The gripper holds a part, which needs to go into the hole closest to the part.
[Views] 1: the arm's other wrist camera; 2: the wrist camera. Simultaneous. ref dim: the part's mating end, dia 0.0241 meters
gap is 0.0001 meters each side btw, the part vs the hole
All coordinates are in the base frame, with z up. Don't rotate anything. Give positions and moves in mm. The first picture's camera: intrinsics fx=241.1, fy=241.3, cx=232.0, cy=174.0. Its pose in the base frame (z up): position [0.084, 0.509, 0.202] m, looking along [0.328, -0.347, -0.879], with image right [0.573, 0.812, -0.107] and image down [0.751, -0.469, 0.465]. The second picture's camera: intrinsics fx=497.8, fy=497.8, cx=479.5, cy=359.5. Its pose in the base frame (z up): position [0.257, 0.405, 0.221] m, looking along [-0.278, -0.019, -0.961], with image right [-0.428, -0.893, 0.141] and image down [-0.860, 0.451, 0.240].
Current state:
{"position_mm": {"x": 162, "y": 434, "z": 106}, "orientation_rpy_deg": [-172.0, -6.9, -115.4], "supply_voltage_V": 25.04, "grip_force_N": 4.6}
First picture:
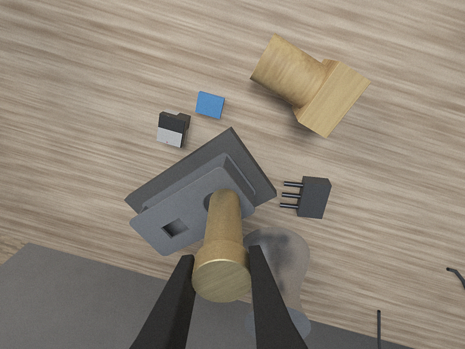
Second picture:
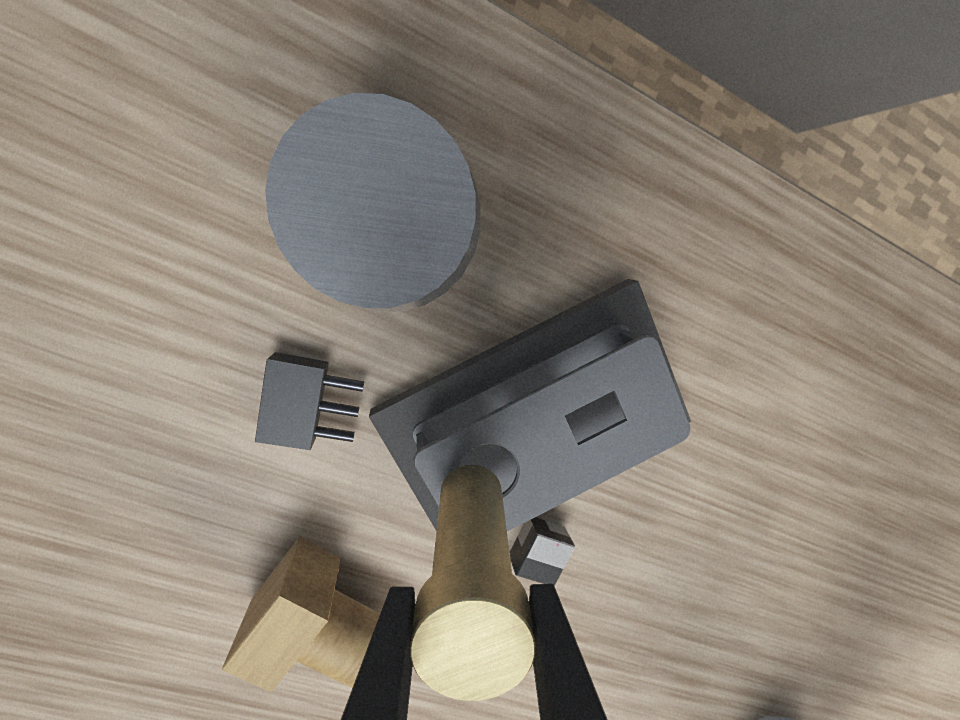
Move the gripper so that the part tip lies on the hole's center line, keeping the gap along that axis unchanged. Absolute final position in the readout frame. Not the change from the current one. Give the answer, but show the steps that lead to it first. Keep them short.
Now at {"x": 162, "y": 434, "z": 106}
Move by {"x": 2, "y": -9, "z": 0}
x: 162 + 2 = 164
y: 434 - 9 = 425
z: 106 + 0 = 106
So: {"x": 164, "y": 425, "z": 106}
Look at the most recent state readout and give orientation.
[-172.0, -6.9, -115.4]
